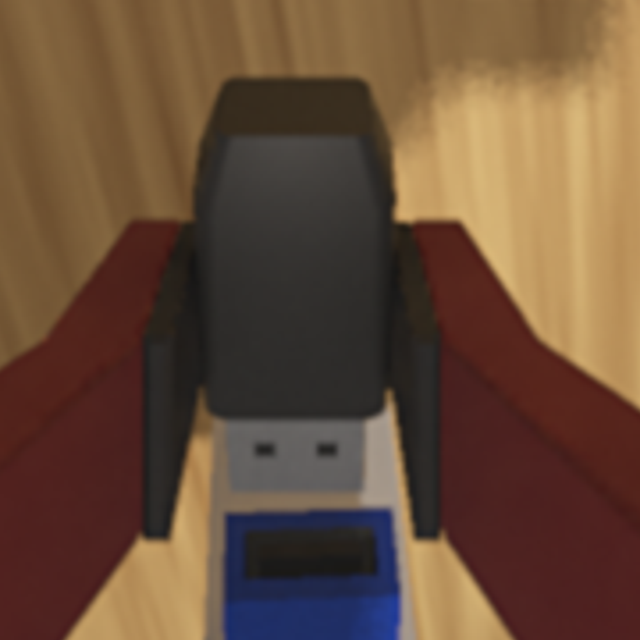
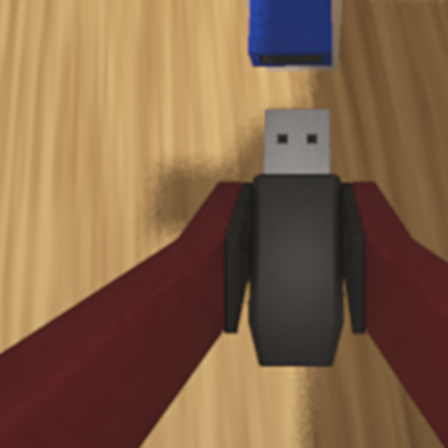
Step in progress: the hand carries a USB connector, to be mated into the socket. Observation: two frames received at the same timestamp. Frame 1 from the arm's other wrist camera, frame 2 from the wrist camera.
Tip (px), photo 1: (296, 471)
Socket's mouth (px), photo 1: (310, 552)
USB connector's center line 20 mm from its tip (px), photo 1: (295, 306)
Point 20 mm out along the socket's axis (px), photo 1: (310, 399)
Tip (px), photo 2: (297, 111)
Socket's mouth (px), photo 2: (291, 59)
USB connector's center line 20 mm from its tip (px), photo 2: (296, 225)
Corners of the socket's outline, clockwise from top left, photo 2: (258, 55), (322, 54), (323, 63), (260, 64)
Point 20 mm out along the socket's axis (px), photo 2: (290, 165)
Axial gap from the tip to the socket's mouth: 1.0 cm
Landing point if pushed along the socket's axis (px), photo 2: (297, 60)
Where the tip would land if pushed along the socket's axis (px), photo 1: (297, 545)

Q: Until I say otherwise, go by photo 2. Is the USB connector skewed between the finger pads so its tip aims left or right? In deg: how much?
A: 0°

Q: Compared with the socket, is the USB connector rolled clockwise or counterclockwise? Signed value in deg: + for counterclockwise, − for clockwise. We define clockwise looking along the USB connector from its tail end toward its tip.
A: -2

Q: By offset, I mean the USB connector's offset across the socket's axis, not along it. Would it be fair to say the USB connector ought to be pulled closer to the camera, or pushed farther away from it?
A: pulled

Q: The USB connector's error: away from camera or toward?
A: Away from the camera.

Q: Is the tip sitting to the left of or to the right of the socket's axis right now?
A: Right

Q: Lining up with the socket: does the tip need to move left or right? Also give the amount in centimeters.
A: 0.1 cm left
